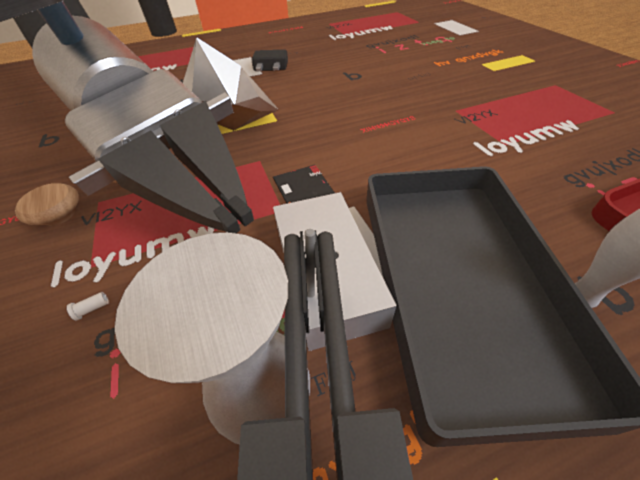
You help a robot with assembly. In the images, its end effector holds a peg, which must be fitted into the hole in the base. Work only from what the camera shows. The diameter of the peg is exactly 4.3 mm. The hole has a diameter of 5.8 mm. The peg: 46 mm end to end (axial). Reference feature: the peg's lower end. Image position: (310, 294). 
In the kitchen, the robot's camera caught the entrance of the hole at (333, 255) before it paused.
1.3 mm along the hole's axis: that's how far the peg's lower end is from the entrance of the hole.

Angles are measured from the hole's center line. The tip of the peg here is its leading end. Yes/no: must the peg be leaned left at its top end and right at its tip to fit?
yes
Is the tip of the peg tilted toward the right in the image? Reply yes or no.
no
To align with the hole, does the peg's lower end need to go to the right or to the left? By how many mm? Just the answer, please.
Right, 13.5 mm
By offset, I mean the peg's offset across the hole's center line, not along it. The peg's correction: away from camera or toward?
Away from the camera.
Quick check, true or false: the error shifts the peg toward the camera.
True
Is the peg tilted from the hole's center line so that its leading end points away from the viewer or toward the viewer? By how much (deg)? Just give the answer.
0°
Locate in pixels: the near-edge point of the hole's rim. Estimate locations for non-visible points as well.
(334, 259)
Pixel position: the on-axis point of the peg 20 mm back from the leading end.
(310, 271)
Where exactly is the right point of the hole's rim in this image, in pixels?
(339, 254)
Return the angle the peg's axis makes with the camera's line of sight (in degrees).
32°
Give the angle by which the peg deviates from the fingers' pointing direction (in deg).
94°
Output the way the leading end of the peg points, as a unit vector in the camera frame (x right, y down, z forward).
[-0.01, 0.67, 0.75]
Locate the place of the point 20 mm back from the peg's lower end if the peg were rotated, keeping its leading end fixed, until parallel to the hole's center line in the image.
(307, 271)
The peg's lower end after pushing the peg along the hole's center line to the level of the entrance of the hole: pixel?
(310, 296)
